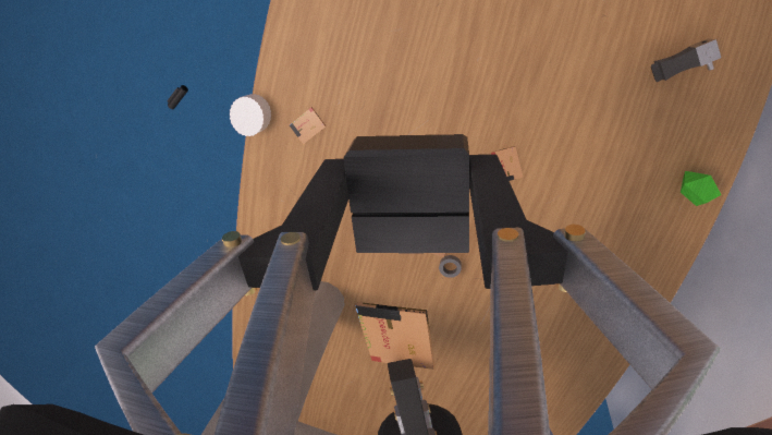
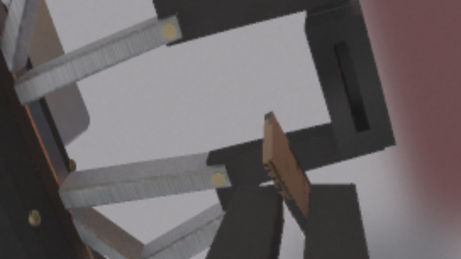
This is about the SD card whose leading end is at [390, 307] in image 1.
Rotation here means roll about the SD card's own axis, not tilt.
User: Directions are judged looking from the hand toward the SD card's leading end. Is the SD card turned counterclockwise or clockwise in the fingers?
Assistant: Counterclockwise
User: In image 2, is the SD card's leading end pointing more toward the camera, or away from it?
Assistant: Away
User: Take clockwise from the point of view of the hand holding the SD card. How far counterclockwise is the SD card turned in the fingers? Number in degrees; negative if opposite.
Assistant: 24
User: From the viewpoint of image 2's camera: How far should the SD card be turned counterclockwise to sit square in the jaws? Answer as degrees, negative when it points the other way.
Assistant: -24
